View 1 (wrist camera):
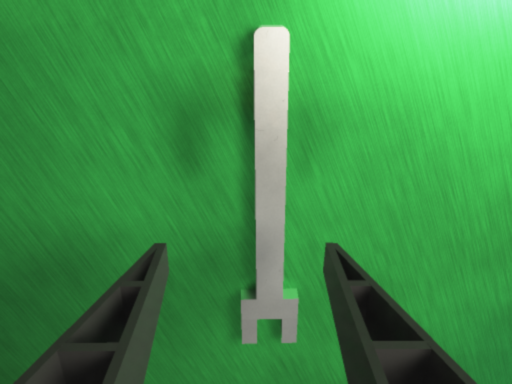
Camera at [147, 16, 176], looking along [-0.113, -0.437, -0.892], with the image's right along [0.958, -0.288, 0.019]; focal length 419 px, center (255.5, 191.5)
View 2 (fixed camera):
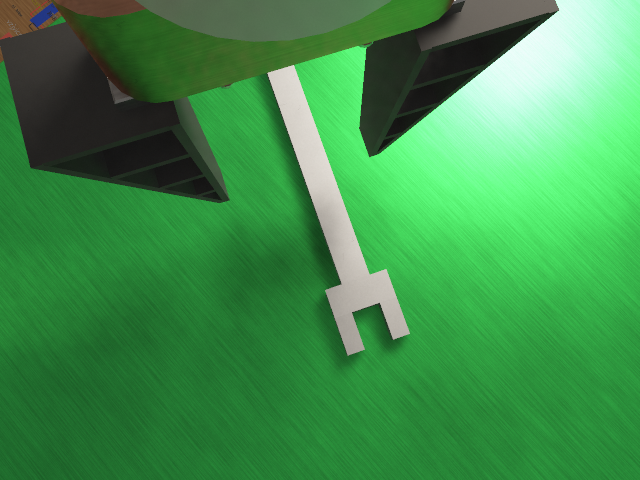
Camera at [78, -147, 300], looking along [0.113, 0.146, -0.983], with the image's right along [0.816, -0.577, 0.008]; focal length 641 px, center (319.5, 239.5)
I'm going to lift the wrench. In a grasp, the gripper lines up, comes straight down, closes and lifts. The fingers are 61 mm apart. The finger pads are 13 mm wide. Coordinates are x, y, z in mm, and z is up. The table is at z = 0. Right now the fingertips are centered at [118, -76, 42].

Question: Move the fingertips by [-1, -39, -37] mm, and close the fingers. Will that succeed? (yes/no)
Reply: yes

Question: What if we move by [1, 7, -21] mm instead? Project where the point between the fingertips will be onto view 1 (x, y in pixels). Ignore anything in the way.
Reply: [244, 214]

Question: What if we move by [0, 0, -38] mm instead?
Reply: [246, 209]
